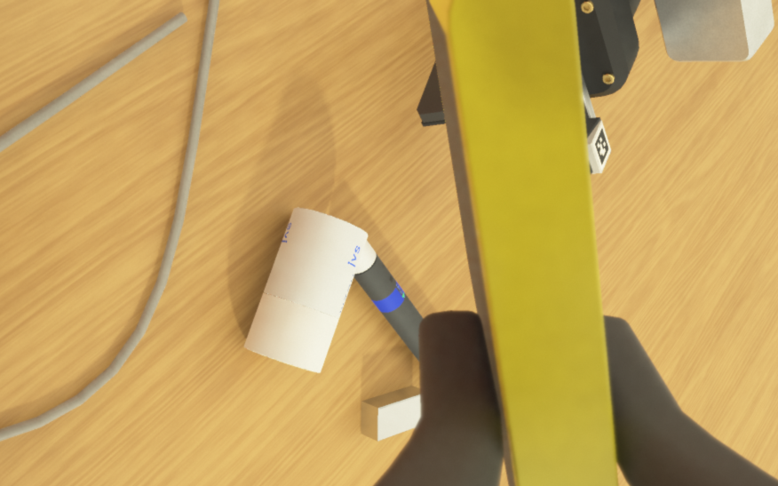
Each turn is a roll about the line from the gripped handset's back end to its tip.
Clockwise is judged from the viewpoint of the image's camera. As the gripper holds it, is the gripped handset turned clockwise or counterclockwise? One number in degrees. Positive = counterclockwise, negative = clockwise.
11.6
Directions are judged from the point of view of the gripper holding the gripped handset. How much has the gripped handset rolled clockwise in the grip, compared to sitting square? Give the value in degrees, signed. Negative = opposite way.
-11.6
